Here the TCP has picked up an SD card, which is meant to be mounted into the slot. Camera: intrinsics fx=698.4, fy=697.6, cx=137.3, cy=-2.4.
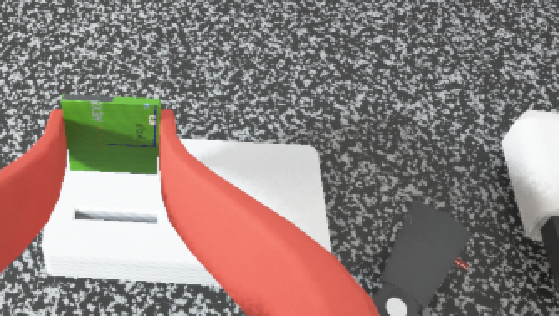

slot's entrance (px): (116, 215)
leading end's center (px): (114, 169)
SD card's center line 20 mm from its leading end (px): (112, 127)
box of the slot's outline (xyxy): [74, 208, 158, 222]
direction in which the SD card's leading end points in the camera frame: [0.00, 0.70, 0.71]
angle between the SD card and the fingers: 56°
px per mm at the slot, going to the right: 3.3
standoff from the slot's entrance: 25.6 mm
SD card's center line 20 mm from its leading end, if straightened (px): (112, 127)
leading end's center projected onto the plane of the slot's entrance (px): (116, 214)

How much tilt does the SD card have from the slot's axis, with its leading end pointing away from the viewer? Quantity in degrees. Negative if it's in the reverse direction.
0

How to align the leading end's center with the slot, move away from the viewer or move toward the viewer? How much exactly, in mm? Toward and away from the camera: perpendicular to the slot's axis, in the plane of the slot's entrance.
toward, 0.1 mm

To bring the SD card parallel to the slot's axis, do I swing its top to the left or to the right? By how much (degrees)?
0°

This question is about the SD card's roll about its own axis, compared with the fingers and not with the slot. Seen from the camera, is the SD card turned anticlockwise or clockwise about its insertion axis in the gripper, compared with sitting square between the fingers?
Clockwise

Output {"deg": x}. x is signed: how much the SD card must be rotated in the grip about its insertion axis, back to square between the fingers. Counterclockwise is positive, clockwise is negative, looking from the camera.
{"deg": 4}
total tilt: 0°
